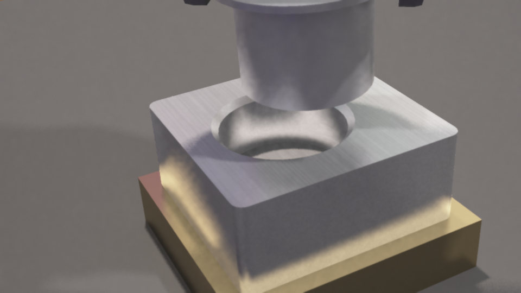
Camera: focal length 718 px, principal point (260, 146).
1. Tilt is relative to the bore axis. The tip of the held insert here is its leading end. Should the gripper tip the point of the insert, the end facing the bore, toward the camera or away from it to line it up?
Toward the camera
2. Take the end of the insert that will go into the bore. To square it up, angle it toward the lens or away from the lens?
Toward the lens
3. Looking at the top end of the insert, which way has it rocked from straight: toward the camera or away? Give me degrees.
Toward the camera, 2°
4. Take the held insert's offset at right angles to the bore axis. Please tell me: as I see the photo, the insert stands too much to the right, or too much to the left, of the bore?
Too much to the right
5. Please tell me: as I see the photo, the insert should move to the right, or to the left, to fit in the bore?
To the left
